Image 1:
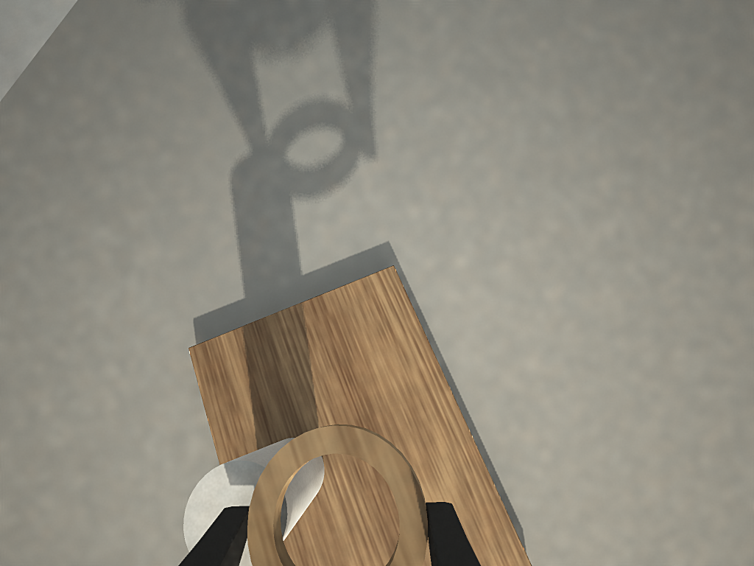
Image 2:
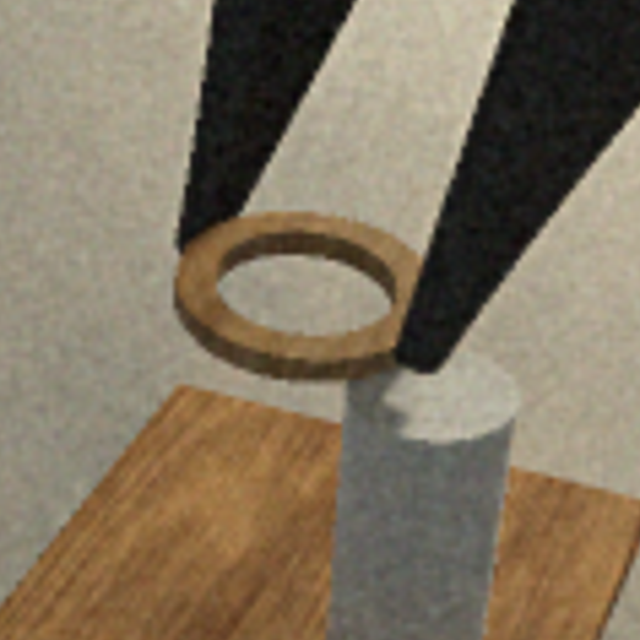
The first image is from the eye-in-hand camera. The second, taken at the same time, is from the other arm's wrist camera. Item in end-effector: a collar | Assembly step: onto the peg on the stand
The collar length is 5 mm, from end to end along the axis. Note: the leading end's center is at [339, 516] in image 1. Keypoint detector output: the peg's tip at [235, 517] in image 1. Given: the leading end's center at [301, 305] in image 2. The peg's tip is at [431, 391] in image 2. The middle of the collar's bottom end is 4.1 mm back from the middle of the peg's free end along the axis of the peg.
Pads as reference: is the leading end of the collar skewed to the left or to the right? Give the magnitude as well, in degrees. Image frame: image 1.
Right, 5 degrees

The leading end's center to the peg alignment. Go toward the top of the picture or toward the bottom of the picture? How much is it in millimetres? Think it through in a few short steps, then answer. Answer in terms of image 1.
Leading end at [339, 516], peg at [235, 517]
Gap along the axis ≈ 4.1 mm
Pushed straight on, it lands at [341, 511]
Its miss has a component of 5.7 px toward the top of the picture
Scale that way ≈ 4.61 px/mm
Offset = 5.7 / 4.61 = 1.2 mm
=> Down, 1.2 mm

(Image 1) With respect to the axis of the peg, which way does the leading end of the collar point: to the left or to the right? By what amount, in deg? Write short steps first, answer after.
Leading end at [339, 516]
10 mm back along its center line: [330, 531]
If it were straight, that would be at [334, 530]
The difference has a component of 4.2 px to the left
At about 4.72 px/mm, that's 4.2 / 4.72 = 0.9 mm
Its tail end leans asin(0.9 / 10) = 5° that way, so its leading end points to the right
=> Right, 5 degrees

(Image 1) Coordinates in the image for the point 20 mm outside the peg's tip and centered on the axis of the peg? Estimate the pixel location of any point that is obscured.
[197, 547]

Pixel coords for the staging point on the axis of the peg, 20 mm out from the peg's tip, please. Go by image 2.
[444, 279]

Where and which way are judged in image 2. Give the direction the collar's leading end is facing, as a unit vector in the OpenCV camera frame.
[0.03, 0.75, 0.67]

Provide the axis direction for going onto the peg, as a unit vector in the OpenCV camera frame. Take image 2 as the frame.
[0.09, 0.79, 0.61]

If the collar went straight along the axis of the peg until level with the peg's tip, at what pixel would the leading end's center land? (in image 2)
[300, 327]
